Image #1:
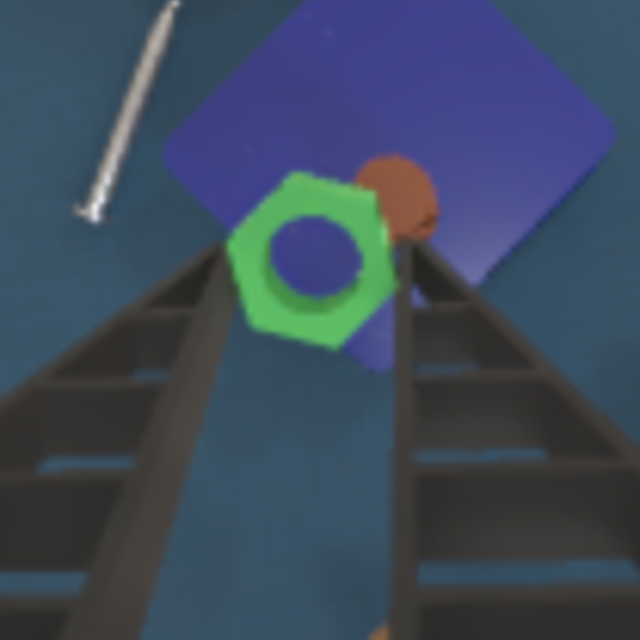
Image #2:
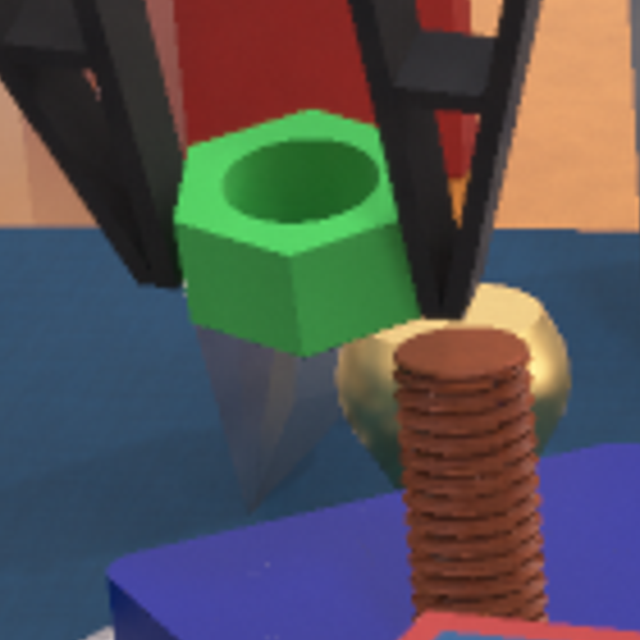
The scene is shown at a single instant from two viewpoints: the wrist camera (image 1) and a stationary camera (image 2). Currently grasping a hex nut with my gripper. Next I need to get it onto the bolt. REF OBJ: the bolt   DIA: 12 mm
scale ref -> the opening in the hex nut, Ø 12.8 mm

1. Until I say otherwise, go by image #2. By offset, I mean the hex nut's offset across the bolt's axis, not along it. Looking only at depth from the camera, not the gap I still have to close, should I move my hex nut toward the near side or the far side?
Toward the far side.
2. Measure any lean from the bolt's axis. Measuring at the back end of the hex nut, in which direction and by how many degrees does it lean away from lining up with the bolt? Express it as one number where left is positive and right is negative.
+2°
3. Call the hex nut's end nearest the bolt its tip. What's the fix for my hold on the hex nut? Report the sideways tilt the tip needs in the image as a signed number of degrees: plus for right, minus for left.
-2°
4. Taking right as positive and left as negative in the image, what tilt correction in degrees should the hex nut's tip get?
-2°
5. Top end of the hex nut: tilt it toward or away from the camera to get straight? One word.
away
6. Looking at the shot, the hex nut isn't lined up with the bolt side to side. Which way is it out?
Left
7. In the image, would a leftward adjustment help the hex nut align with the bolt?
No
